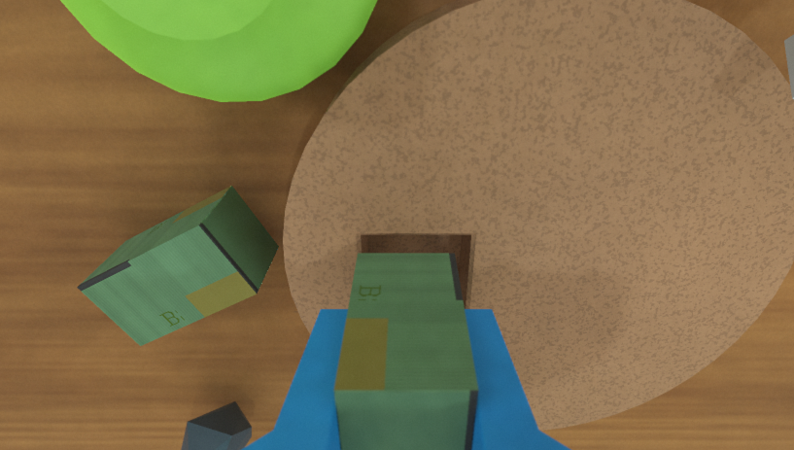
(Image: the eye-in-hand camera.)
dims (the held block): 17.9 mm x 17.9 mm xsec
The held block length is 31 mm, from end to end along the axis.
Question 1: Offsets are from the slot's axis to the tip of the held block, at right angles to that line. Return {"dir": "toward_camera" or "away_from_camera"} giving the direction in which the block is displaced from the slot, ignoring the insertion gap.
{"dir": "toward_camera"}
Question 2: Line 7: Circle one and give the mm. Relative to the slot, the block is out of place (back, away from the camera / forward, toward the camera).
Forward, toward the camera, 1.3 mm
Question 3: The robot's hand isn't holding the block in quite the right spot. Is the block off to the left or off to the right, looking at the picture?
It's off to the left.
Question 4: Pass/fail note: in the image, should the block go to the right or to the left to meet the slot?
To the right
